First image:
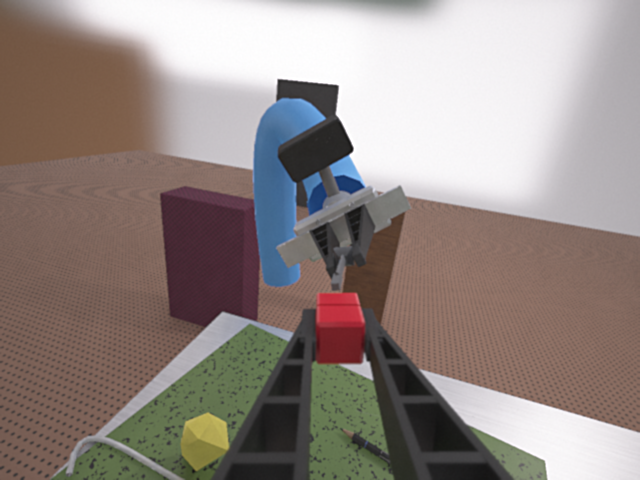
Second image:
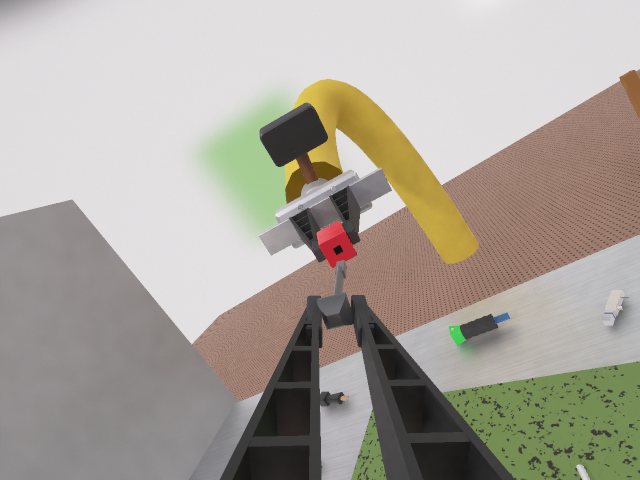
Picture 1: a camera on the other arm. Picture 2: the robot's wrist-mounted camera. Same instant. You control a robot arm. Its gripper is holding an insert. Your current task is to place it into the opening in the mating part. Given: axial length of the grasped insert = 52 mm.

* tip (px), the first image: [335, 287]
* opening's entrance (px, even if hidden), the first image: [336, 311]
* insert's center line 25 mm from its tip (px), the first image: [340, 268]
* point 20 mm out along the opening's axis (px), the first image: [334, 292]
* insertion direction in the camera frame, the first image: [0.00, 0.26, -0.97]
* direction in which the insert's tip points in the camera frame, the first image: [-0.17, 0.30, -0.94]
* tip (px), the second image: [341, 264]
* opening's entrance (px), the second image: [338, 250]
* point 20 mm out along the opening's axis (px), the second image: [342, 262]
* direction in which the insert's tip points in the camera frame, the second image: [0.11, -0.33, 0.94]
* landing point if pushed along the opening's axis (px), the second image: [336, 249]
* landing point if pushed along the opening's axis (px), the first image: [338, 309]
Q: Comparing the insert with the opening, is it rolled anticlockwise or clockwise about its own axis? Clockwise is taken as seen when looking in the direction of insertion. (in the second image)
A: clockwise
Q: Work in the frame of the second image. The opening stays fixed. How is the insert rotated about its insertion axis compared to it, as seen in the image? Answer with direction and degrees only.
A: clockwise 10 degrees
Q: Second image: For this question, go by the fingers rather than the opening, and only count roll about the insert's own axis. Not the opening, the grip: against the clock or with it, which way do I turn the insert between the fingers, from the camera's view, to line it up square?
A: with
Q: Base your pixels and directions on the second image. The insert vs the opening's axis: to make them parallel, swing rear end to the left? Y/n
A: no
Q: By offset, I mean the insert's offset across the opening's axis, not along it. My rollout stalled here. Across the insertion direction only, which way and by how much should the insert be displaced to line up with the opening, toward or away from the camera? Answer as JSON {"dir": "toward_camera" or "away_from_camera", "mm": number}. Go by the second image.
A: {"dir": "away_from_camera", "mm": 0.9}
